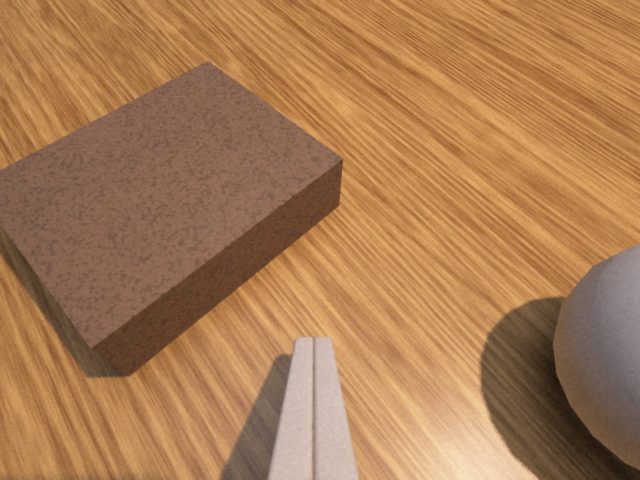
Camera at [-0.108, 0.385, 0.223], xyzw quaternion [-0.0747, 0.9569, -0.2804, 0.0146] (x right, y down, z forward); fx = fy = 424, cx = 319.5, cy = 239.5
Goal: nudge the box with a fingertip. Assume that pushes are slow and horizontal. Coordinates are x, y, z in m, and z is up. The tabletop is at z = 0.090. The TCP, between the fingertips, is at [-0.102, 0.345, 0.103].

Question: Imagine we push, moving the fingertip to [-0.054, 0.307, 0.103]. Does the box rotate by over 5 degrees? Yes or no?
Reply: No
